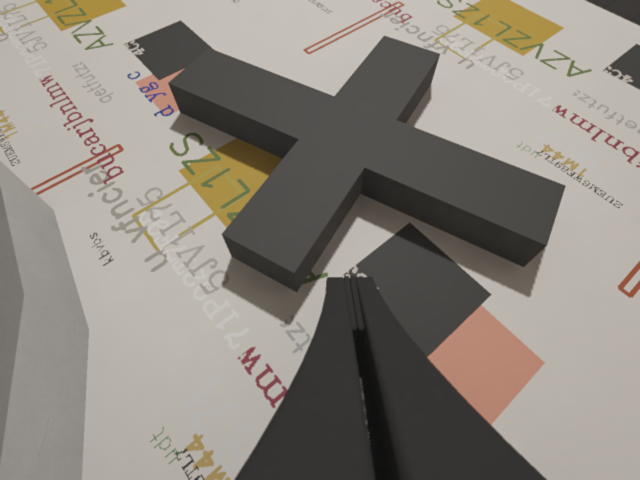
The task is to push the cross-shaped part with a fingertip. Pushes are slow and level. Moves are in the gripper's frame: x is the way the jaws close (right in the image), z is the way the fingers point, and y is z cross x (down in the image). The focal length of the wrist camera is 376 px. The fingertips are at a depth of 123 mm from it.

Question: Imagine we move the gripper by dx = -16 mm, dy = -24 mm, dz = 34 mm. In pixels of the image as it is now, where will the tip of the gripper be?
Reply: (300, 196)

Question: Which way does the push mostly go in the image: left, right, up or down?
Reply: up

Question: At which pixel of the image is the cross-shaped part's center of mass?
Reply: (347, 144)

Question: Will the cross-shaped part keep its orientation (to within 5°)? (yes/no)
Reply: no

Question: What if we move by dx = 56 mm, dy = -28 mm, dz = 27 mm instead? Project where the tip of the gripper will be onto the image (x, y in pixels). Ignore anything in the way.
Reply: (499, 189)

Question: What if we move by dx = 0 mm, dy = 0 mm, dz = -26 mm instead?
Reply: (356, 352)
